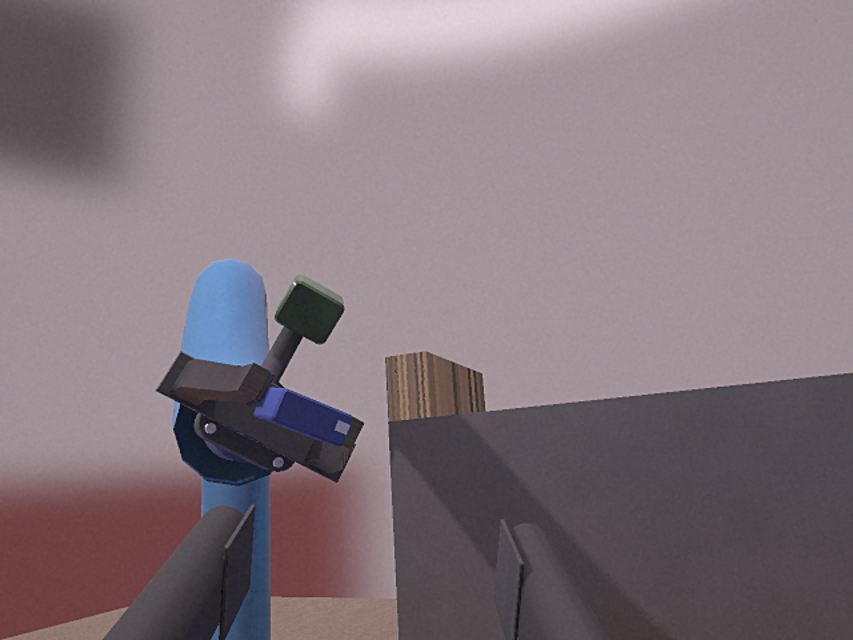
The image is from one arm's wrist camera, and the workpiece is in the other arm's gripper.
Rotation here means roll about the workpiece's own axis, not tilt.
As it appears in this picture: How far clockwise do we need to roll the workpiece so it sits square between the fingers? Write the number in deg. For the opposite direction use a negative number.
7
